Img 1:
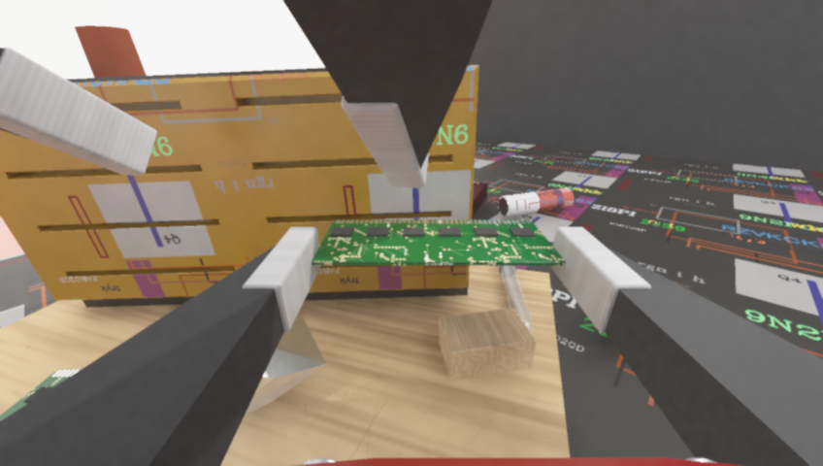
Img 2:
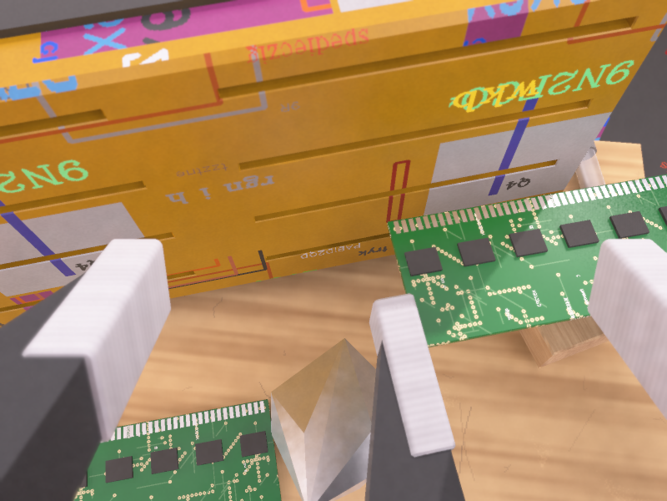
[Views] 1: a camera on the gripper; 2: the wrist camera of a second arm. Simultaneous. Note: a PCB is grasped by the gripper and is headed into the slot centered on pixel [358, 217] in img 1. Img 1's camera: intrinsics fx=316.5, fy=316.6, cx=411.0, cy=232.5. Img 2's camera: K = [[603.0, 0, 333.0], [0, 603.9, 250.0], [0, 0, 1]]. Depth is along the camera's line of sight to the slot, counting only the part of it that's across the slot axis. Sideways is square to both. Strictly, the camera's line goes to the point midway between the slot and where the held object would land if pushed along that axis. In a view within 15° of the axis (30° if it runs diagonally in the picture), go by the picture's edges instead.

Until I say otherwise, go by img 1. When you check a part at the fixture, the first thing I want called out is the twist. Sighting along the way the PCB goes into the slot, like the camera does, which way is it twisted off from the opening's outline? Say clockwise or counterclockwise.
clockwise
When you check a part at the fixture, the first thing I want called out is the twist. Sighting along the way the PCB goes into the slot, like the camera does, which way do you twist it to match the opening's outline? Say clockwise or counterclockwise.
counterclockwise
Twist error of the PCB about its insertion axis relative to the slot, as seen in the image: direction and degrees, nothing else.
clockwise 2°
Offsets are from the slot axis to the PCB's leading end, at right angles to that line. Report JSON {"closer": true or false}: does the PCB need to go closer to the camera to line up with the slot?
{"closer": false}
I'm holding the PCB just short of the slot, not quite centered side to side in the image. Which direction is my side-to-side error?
Rightward.
